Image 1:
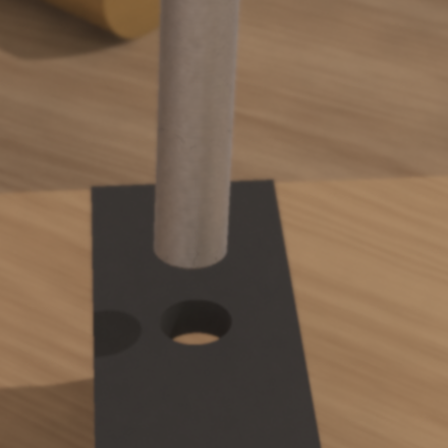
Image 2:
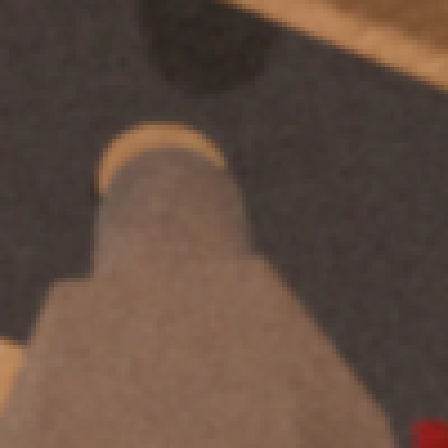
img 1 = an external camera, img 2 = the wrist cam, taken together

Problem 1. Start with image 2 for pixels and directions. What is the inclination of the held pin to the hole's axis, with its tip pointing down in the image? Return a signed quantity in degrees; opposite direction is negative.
-4
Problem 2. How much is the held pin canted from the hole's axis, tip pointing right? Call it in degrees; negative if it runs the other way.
-3
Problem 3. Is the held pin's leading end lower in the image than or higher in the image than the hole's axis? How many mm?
higher, 0.1 mm
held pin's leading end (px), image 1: (190, 253)
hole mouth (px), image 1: (195, 321)
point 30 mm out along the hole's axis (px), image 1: (193, 131)
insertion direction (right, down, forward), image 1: [-0.07, 0.82, 0.57]
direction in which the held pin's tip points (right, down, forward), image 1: [-0.10, 0.87, 0.49]
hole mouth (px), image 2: (161, 194)
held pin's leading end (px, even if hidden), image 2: (171, 215)
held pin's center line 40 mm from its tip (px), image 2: (179, 400)
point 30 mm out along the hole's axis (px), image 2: (133, 268)
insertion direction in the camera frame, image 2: [0.04, -0.25, 0.97]
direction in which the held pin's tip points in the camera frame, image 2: [-0.02, -0.33, 0.95]
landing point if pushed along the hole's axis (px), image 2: (178, 192)
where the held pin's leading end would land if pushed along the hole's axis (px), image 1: (191, 316)
